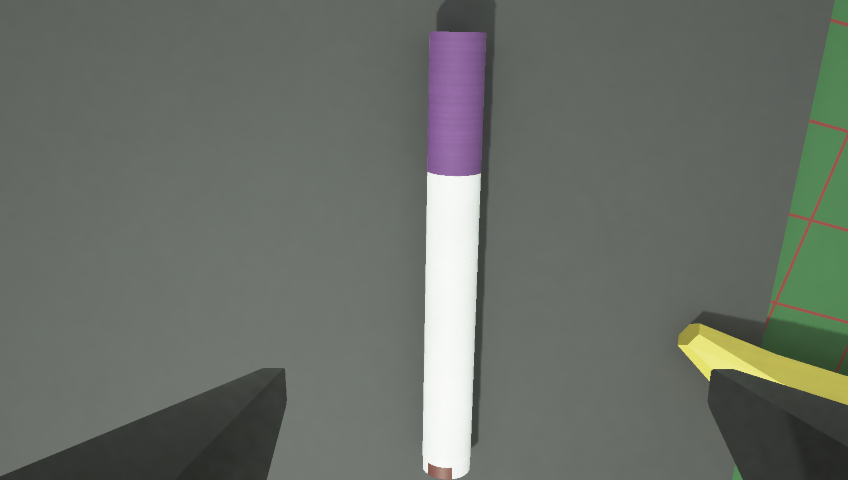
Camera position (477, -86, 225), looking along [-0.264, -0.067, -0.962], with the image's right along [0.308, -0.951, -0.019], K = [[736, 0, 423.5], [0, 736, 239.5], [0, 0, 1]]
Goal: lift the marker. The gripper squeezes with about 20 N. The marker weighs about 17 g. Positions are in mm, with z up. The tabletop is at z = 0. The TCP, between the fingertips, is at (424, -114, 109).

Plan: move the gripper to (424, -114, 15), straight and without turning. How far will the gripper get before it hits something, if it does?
All the way
